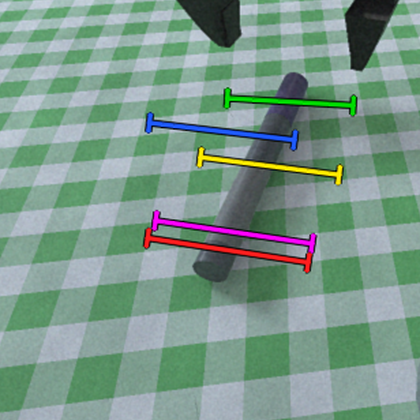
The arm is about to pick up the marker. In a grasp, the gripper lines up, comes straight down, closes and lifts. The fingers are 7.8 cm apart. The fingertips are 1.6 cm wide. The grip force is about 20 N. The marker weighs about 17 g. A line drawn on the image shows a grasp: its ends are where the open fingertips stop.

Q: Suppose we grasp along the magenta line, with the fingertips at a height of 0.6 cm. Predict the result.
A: It's held firmly, and lifts cleanly.
